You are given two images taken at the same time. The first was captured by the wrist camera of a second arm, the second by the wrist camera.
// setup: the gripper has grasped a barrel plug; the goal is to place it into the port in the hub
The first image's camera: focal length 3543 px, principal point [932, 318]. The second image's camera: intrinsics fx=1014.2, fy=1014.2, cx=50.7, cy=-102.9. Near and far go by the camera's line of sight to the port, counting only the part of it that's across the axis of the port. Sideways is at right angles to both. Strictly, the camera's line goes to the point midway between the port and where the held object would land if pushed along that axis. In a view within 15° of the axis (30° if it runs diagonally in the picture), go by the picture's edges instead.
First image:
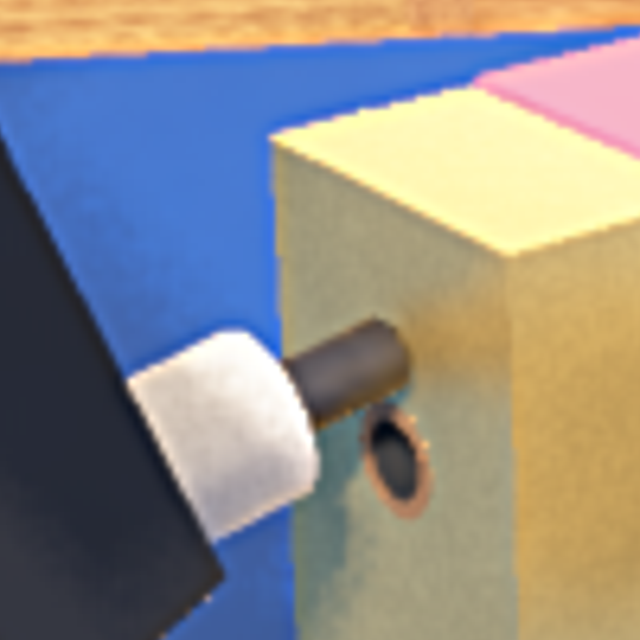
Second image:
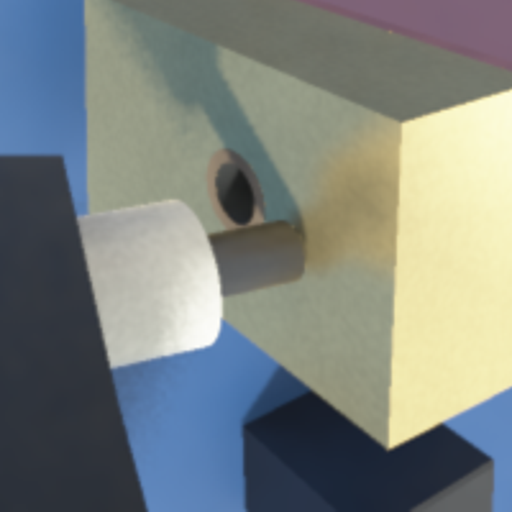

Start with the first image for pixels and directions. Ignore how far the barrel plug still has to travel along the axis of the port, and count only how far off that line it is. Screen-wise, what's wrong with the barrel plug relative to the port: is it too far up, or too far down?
It's too far up on the screen.

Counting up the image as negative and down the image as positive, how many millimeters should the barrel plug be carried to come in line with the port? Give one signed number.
+8 mm

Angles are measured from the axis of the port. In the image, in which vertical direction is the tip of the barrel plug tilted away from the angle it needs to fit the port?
Up

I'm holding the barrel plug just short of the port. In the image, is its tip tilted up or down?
Up

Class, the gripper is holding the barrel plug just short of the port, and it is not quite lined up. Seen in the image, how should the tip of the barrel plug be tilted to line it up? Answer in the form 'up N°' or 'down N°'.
down 9°

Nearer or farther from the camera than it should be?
nearer

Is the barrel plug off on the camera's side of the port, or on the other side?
the camera's side

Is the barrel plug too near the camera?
Yes

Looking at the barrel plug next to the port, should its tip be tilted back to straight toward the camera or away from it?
Its tip should be tilted back away from the camera.

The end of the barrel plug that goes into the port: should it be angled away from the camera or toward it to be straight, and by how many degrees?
Away from the camera, 5°

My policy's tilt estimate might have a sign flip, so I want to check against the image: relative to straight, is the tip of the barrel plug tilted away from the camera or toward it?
The tip is tilted toward the camera.
